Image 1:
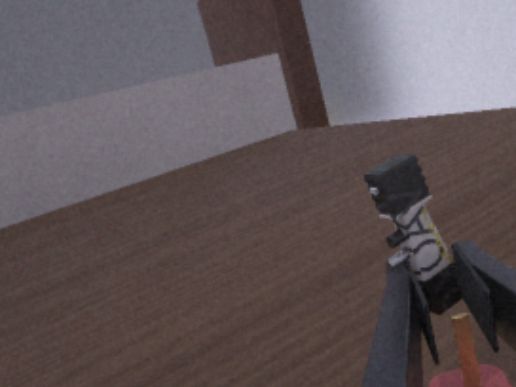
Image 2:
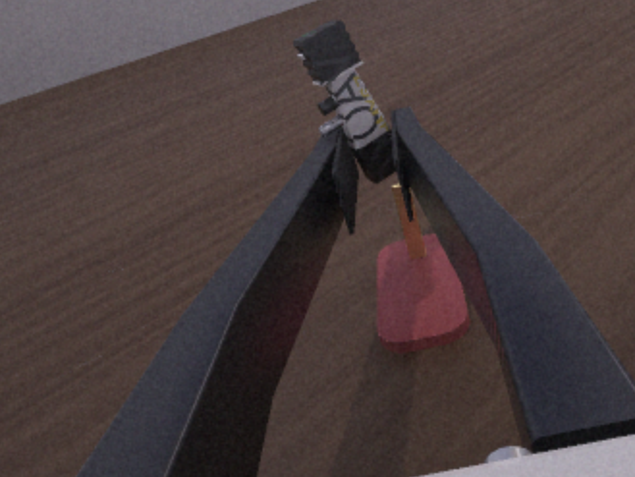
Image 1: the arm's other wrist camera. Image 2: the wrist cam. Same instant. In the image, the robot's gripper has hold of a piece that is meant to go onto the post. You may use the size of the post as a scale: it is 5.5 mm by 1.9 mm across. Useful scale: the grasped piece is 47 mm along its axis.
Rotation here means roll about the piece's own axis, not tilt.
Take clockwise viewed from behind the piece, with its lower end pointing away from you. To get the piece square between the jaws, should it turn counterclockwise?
no

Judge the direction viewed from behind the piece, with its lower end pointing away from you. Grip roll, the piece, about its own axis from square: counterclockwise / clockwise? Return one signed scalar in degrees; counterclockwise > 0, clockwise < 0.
27

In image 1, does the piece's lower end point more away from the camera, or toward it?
away

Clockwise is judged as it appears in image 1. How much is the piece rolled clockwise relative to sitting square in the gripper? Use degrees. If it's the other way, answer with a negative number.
-27
